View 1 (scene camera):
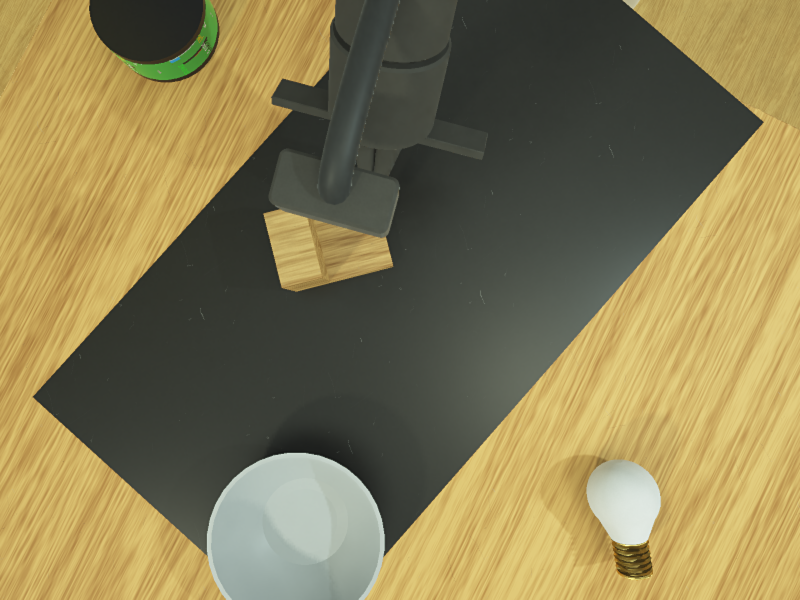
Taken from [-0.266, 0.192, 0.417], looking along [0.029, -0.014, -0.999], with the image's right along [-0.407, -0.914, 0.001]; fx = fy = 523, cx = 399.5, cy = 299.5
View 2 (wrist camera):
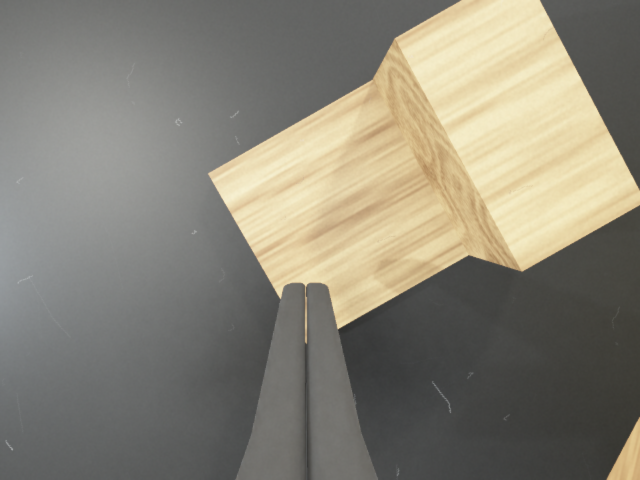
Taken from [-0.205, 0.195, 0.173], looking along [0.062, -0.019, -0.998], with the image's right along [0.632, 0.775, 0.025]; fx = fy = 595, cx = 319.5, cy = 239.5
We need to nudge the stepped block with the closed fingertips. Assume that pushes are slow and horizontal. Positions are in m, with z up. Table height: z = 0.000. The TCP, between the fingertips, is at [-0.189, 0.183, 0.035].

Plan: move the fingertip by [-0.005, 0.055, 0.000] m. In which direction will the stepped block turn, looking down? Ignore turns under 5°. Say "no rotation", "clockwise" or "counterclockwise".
no rotation
